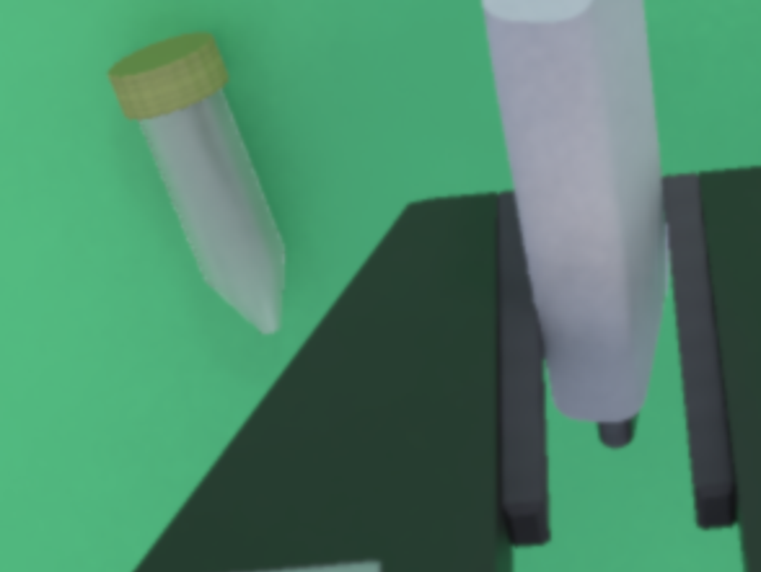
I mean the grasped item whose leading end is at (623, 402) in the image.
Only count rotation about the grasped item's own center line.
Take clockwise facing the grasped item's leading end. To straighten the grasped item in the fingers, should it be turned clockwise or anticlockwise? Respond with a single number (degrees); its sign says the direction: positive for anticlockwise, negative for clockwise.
-12

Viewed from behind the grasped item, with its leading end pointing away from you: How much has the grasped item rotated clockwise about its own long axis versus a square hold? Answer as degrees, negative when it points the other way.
12

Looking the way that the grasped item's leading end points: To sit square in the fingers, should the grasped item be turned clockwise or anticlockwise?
anticlockwise
